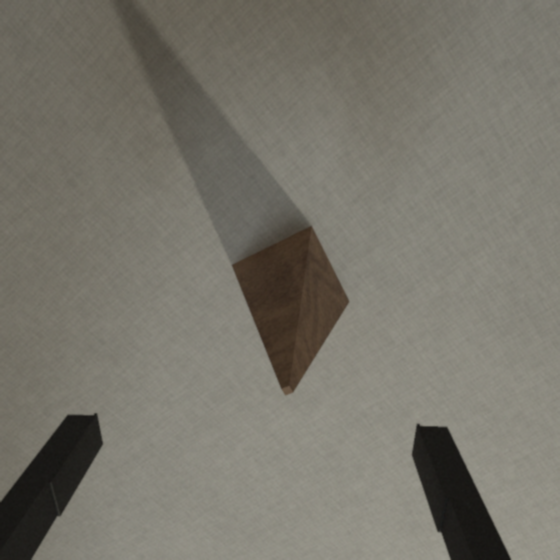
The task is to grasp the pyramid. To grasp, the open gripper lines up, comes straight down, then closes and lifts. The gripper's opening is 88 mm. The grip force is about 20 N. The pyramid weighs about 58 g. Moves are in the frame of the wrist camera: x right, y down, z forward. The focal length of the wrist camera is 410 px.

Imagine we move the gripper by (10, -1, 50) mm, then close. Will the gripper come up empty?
Yes.

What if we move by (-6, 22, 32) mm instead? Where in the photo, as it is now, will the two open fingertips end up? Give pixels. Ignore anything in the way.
(123, 456) and (368, 465)

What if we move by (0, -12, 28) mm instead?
(135, 366) and (387, 373)
